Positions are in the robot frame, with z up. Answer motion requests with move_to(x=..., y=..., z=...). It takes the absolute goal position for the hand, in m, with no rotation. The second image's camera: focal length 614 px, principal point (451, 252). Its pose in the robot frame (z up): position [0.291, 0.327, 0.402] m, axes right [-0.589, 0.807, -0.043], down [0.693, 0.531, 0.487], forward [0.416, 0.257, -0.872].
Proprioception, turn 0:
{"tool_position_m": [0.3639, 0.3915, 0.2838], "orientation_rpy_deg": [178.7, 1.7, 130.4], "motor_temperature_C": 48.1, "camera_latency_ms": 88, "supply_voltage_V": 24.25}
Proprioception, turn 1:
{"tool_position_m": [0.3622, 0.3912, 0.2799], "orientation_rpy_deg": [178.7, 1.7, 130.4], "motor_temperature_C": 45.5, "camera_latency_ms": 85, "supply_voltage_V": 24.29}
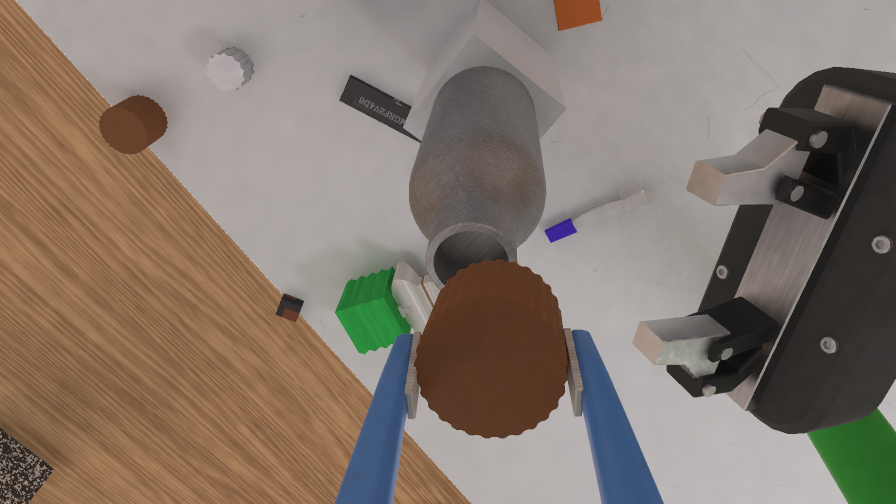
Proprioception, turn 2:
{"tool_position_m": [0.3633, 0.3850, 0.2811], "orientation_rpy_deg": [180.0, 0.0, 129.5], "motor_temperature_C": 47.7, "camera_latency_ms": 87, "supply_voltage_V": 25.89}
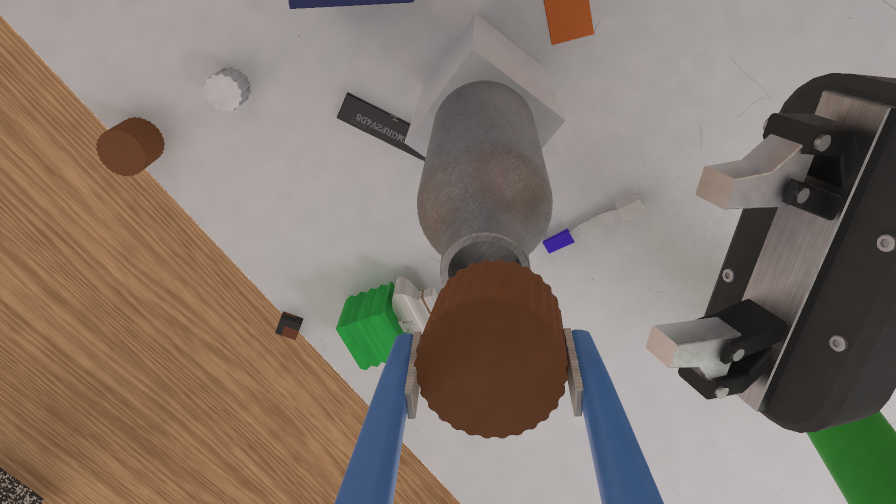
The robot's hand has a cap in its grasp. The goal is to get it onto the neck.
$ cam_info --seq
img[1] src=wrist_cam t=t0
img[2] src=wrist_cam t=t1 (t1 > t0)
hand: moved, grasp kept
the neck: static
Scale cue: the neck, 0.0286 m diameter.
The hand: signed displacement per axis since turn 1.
[0.0011, -0.0062, 0.0012]
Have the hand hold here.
move_to(x=0.3633, y=0.3850, z=0.2811)
